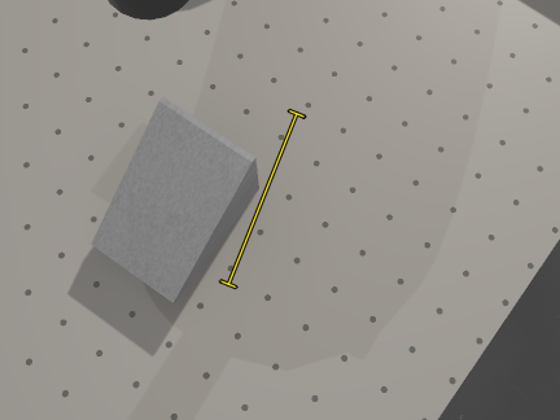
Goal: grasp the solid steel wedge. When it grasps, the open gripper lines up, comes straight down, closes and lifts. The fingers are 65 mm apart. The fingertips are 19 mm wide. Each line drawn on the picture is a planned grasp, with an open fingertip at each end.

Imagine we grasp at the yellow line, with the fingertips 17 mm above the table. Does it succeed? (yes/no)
no
